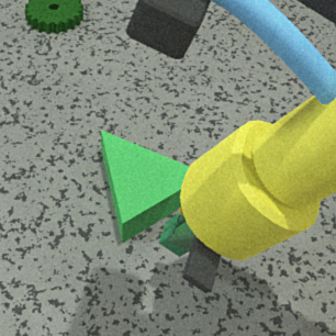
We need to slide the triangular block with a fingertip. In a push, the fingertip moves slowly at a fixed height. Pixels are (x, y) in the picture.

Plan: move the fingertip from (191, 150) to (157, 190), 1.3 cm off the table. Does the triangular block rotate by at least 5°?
Yes
